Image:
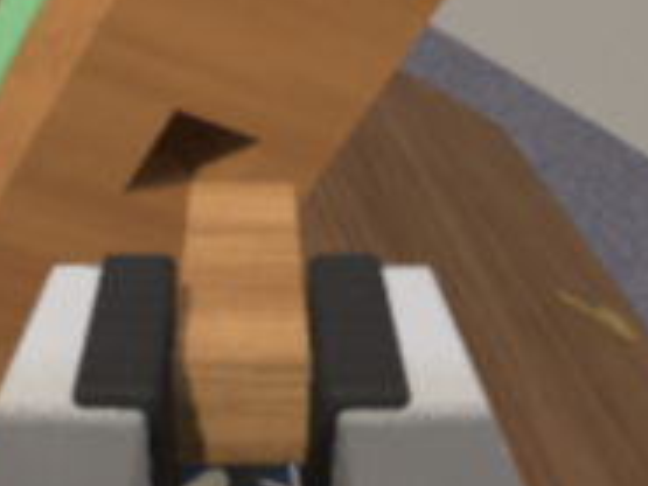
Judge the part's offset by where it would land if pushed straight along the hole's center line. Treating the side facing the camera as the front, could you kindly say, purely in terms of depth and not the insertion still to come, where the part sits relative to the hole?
Behind it
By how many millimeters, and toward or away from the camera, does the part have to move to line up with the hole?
2.3 mm toward the camera.
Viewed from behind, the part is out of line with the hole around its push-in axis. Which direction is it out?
Counterclockwise
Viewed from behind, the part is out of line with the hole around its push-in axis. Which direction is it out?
Counterclockwise
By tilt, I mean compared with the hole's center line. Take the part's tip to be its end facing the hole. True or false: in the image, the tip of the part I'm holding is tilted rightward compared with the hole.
True
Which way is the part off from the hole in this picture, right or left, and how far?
Right, 1.7 mm
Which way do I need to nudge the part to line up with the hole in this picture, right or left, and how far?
Left, 1.7 mm
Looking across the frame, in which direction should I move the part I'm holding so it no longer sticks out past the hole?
To the left.
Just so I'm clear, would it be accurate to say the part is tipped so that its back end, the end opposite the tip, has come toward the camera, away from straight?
Yes
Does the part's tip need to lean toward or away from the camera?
It needs to lean toward the camera.
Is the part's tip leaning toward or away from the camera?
It's leaning away from the camera.
